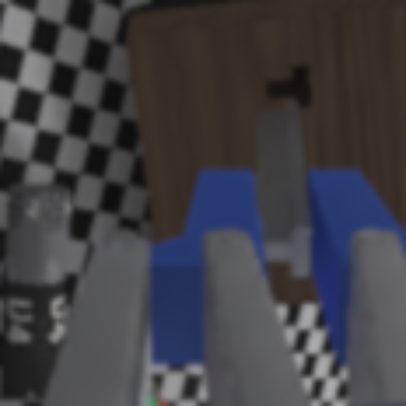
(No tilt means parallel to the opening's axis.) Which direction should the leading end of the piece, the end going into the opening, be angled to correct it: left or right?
left
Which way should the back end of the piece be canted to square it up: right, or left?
It should be canted right.
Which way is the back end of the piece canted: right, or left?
It's canted left.
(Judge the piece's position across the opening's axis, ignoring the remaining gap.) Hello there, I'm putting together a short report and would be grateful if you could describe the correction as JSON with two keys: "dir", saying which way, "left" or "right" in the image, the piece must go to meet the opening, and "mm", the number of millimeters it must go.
{"dir": "right", "mm": 4.3}
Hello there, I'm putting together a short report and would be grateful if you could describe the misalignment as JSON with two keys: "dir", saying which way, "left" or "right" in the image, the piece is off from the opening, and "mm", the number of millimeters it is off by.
{"dir": "left", "mm": 4.3}
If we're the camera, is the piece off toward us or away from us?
away from us
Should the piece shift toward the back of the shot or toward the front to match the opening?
Toward the front
